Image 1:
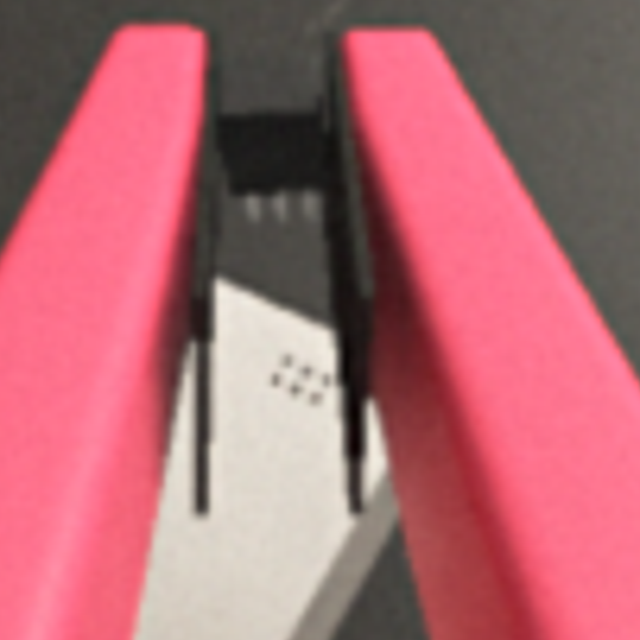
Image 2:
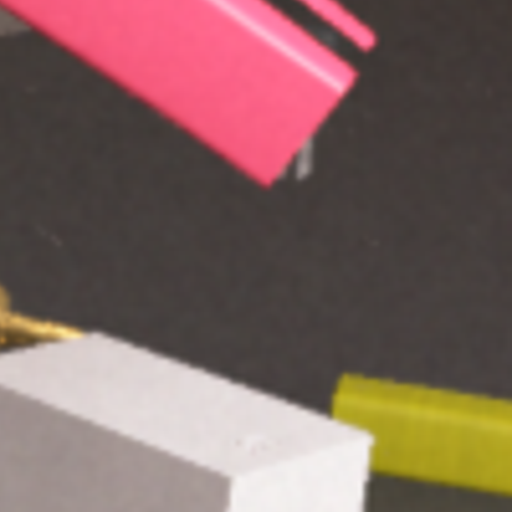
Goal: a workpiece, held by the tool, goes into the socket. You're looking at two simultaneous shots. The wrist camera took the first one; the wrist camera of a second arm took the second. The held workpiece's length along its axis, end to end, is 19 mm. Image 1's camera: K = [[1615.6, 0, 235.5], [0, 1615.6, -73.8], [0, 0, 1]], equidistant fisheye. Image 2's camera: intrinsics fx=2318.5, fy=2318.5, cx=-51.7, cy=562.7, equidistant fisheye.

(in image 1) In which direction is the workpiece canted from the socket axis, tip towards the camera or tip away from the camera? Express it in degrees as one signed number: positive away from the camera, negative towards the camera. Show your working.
If it were straight, the workpiece would be seen about 31° from end-on
It's seen about 31° from end-on
Its top leans 31 - 31 = 0°
=> 0
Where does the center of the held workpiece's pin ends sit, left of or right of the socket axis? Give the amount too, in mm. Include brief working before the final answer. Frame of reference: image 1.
Tip at (282, 202), socket at (300, 380)
Gap along the axis ≈ 38.7 mm
Pushed straight in, it lands at (306, 374)
Its miss has a component of 6.6 px right
Scale that way ≈ 8.9 px/mm
Offset = 6.6 / 8.9 = 0.7 mm
=> Right, 0.7 mm
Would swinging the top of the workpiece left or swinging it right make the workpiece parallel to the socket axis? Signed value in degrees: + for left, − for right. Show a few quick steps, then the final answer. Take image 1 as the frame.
Tip at (282, 202)
10 mm back along its center line: (274, 145)
If it were straight, that would be at (274, 145)
The difference has a component of 0.0 px right
At about 11.48 px/mm, that's 0.0 / 11.48 = 0.0 mm
Its top leans asin(0.0 / 10) = 0° that way
=> 0
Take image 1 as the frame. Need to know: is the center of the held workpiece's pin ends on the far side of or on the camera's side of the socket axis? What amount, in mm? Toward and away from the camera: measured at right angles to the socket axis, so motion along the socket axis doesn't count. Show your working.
Image 1: tip at (282, 202), socket at (300, 380)
Image 2: tip at (292, 173), socket at (255, 443)
Let g be the gap along the axis, d the offset away from image 1's camera, and s the offset to the right in image 1
s ≈ 0.7 mm
In image 1 it looks 16.5 mm out along the axis: 0.41 g + 0.91 d = 16.5
In image 2 it looks 36.3 mm out along the axis: 0.94 g - 0.01 d - 0.33 s = 36.3
Solving: g = 38.9 mm, d = 0.6 mm
=> Far side, 0.6 mm
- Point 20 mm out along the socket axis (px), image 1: (288, 301)
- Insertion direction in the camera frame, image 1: [0.09, 0.64, 0.76]
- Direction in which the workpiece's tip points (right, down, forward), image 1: [0.09, 0.64, 0.76]
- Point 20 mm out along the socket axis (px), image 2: (272, 305)
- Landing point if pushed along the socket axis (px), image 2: (259, 445)
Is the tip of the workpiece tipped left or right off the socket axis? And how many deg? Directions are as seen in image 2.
Unclear from this view: probably between 10° left and 21° right. A closer look or another angle would help.
